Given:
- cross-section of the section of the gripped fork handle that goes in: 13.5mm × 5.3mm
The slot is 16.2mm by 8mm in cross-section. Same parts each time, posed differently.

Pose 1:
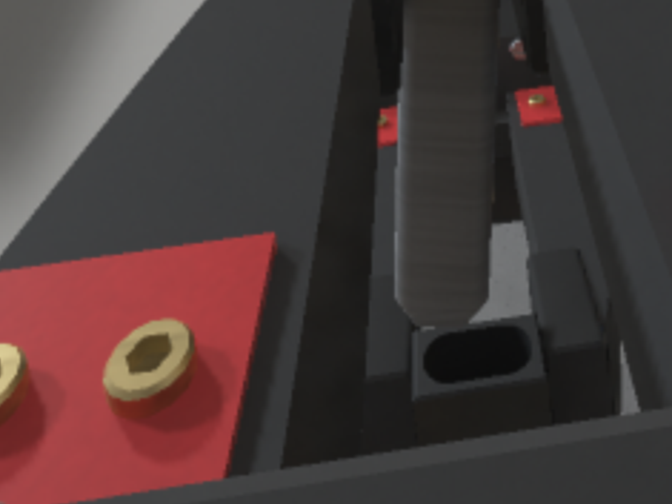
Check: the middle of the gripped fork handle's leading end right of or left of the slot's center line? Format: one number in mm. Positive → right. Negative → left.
-4.7
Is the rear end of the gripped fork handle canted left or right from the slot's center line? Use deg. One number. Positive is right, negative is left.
+7
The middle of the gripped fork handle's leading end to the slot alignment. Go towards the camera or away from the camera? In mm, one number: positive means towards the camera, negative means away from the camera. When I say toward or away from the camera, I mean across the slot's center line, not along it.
-2.2
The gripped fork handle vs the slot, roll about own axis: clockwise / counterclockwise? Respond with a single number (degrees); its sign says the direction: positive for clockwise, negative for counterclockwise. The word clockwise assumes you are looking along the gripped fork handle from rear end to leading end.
+4

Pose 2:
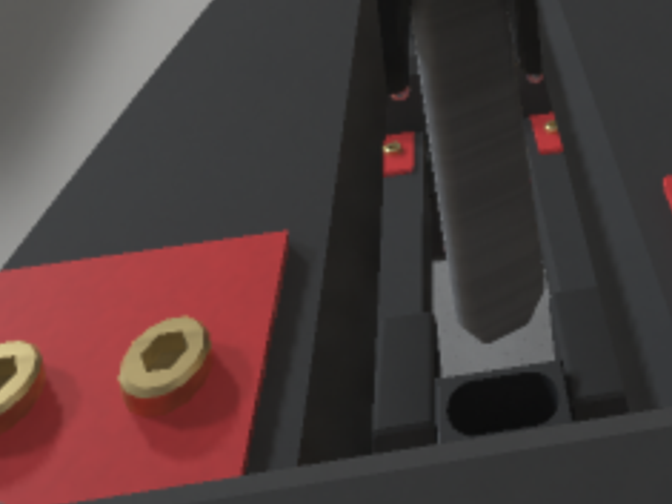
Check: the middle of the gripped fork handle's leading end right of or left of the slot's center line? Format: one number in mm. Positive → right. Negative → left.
+1.3
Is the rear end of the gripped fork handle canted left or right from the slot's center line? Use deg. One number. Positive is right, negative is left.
-2
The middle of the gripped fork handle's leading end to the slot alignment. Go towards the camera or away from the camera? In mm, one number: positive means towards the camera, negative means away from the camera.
-0.9
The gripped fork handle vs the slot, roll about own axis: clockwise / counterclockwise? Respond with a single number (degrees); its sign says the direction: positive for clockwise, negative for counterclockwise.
-20

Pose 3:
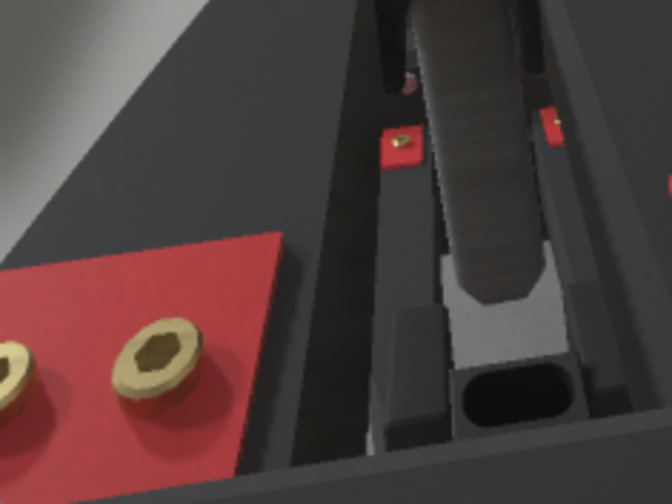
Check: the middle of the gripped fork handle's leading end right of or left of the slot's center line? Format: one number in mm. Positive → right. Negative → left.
-0.6
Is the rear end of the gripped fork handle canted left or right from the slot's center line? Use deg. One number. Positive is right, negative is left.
-3
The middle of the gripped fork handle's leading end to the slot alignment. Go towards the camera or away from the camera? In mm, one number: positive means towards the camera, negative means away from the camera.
+6.1
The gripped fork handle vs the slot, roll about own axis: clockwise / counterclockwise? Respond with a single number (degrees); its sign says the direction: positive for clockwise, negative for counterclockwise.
0

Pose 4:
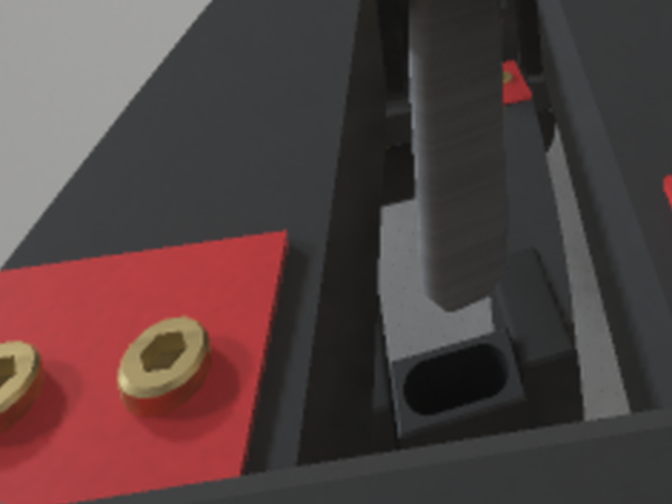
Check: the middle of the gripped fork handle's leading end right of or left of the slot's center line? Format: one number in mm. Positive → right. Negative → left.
+2.6
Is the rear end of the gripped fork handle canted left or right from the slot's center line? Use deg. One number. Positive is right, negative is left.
+2
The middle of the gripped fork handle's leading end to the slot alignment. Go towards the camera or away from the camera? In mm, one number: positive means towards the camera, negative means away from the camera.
+0.1
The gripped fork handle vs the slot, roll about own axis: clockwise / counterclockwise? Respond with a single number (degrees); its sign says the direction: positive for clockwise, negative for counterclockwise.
-11
